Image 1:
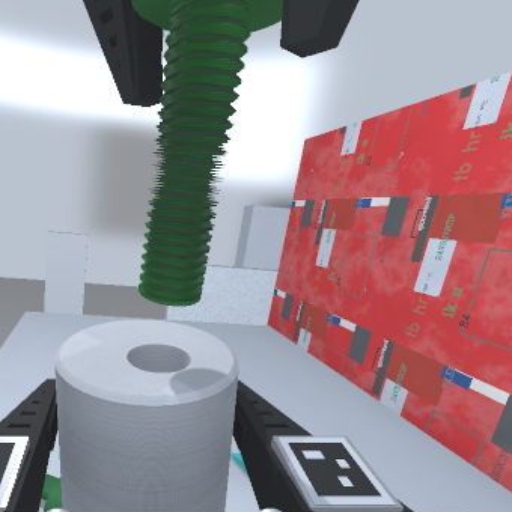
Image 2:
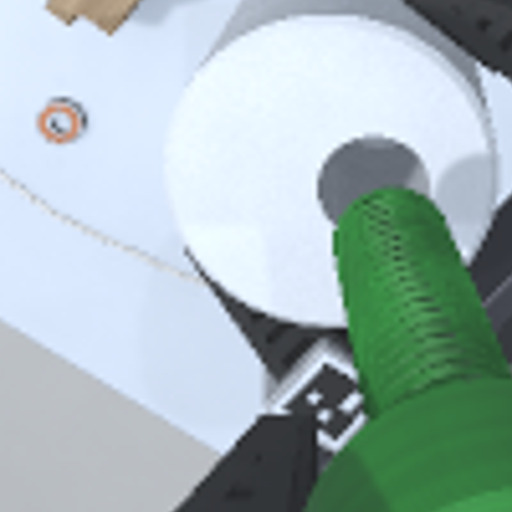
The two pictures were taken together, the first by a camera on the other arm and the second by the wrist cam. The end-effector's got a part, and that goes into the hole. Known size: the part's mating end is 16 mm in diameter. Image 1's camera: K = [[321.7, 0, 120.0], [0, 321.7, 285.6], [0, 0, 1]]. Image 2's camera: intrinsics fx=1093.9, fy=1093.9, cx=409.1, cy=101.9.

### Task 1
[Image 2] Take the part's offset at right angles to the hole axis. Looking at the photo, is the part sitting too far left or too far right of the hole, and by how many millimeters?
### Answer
Too far right, 2.7 mm
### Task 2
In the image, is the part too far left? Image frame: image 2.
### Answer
No
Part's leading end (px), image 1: (169, 294)
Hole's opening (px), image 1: (158, 357)
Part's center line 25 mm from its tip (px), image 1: (184, 190)
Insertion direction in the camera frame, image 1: [0.00, 0.97, 0.24]
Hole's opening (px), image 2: (373, 189)
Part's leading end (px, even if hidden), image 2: (390, 238)
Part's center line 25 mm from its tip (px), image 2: (419, 333)
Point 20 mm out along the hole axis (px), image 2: (370, 247)
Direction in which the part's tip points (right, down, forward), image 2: [-0.14, -0.31, 0.94]
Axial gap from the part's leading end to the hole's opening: 17.8 mm
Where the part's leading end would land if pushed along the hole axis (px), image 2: (391, 187)
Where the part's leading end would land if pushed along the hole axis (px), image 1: (166, 360)
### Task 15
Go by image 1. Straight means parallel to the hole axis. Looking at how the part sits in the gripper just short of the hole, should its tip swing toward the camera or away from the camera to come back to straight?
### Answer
Its tip should swing 5° toward the camera.
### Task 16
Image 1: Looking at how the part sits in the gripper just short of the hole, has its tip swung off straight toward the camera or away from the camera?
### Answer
Its tip has swung 5° away from the camera.
